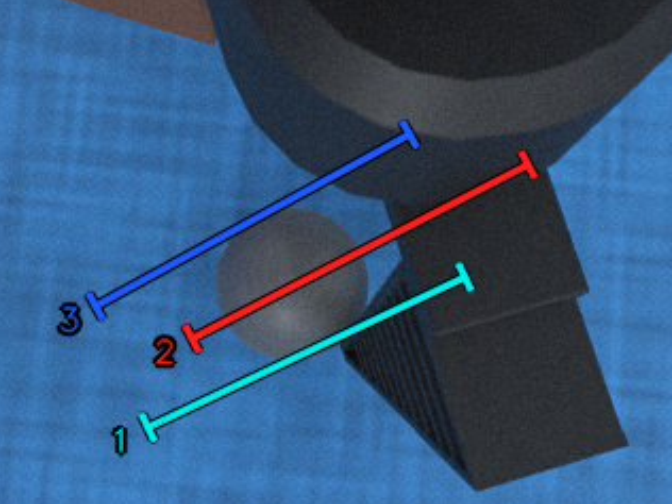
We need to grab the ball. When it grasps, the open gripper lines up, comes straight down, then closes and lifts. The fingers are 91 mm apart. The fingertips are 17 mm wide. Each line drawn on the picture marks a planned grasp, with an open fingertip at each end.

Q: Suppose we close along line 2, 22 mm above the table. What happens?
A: It's held firmly, and lifts cleanly.
